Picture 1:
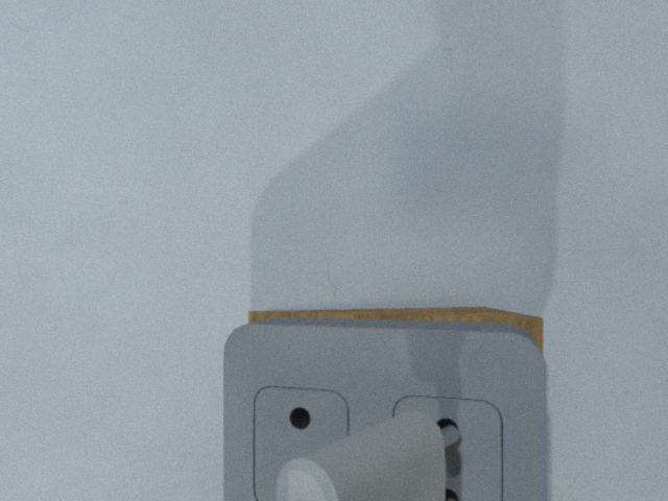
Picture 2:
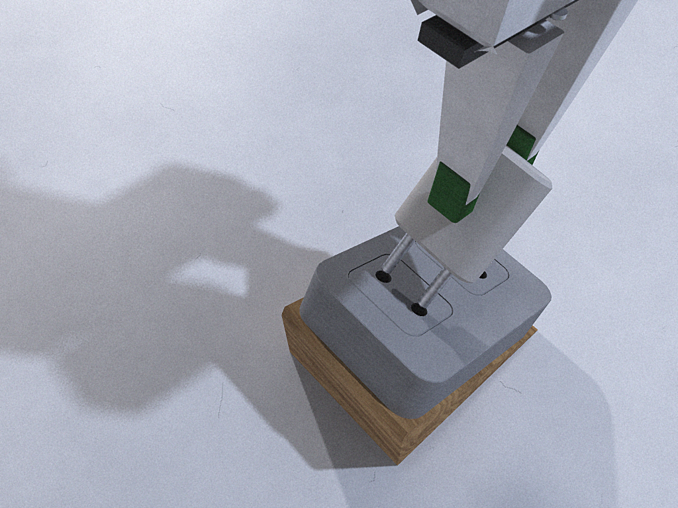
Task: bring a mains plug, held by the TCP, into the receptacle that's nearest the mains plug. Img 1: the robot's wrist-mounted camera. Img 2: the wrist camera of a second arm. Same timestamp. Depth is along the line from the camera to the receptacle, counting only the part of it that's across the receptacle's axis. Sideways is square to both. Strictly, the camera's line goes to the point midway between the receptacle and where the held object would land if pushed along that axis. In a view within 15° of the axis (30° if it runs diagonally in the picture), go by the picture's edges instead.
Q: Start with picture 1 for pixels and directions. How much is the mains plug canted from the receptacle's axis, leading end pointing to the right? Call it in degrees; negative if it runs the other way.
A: 20.6

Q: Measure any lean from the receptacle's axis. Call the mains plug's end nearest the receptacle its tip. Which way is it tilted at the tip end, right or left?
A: right

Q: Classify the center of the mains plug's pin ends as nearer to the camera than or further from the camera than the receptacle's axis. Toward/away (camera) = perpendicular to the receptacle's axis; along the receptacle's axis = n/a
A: Nearer

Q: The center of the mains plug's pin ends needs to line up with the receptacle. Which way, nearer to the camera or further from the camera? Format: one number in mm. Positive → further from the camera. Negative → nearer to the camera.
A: 0.7

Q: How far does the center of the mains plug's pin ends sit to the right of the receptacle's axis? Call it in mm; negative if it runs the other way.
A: 1.8
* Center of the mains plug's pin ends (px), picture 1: [452, 469]
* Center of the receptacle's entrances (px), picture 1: [446, 465]
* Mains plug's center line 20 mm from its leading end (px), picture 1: [417, 494]
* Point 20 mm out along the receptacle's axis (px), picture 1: [440, 495]
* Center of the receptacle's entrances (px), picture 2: [401, 292]
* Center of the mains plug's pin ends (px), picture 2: [403, 287]
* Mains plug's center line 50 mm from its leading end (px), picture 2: [486, 180]
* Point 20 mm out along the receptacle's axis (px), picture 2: [421, 255]
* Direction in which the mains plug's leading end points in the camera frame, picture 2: [-0.54, 0.76, 0.37]
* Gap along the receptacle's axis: 4.2 mm
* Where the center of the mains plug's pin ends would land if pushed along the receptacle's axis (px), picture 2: [398, 295]
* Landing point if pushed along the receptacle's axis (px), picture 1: [453, 464]

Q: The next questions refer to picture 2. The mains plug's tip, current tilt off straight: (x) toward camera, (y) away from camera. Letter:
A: x

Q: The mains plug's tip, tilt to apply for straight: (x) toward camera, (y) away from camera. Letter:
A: y
